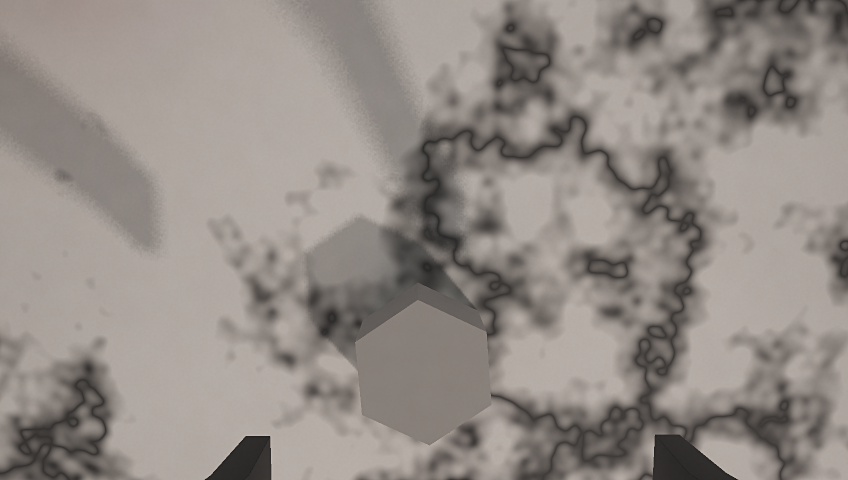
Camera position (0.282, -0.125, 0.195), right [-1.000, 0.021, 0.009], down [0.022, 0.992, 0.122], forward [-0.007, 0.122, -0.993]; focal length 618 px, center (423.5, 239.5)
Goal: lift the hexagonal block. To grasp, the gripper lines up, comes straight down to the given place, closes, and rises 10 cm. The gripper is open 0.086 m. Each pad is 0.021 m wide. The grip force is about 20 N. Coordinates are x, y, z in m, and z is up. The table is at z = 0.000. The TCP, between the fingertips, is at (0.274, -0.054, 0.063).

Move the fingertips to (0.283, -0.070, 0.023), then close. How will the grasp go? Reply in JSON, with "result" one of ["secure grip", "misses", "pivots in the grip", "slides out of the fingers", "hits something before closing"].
{"result": "secure grip"}

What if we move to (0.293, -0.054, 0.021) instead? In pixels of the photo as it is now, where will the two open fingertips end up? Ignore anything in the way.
(237, 409) and (531, 408)

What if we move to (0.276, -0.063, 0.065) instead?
(258, 449) and (648, 448)

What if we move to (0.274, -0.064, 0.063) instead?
(269, 441) and (653, 439)

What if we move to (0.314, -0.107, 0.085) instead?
(4, 271) and (483, 270)

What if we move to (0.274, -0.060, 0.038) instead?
(293, 413) and (617, 412)
